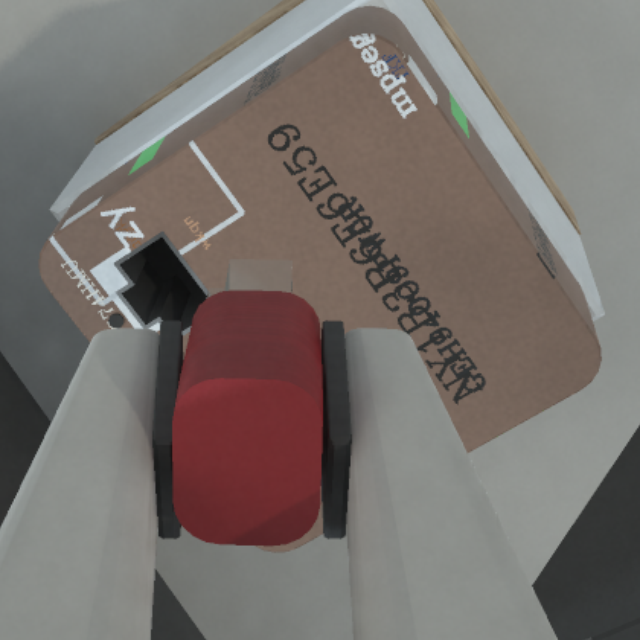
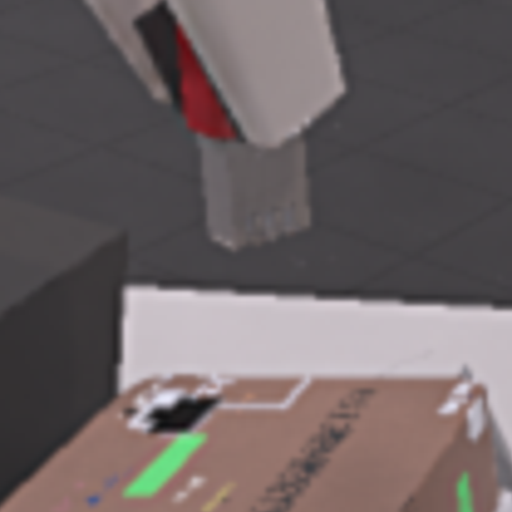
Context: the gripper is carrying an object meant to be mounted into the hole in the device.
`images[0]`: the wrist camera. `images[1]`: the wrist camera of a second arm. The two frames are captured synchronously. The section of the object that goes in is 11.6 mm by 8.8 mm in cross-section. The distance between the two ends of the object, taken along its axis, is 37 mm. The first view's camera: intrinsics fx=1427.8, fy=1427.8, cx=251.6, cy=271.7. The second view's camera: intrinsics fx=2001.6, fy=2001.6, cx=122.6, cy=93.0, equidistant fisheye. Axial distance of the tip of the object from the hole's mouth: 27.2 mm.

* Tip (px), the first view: (260, 310)
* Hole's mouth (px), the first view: (168, 287)
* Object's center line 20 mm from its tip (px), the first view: (254, 383)
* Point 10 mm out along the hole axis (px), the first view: (155, 317)
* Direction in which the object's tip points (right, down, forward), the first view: [0.04, -0.31, 0.95]
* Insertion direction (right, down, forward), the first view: [0.10, -0.36, 0.93]
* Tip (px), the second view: (259, 232)
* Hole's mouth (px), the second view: (184, 414)
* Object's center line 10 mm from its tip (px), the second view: (253, 160)
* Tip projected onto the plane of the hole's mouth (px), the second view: (291, 421)
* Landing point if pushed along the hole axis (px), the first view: (281, 225)

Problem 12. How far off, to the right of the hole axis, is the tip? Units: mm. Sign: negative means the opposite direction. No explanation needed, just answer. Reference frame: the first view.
11.0

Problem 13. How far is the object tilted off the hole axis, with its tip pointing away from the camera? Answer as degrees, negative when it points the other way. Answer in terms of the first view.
4

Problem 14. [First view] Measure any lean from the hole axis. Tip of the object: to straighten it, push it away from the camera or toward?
Toward

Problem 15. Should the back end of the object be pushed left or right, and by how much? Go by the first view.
Left, 3°

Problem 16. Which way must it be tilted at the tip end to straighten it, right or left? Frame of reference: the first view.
right

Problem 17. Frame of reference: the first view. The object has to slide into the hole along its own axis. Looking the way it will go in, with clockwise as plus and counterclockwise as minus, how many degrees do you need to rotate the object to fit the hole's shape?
-36°

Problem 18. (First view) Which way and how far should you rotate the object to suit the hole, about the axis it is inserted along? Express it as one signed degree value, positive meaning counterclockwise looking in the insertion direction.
+36°

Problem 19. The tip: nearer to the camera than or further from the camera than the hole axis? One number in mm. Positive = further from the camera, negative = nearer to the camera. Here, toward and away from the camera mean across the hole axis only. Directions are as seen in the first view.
-12.8
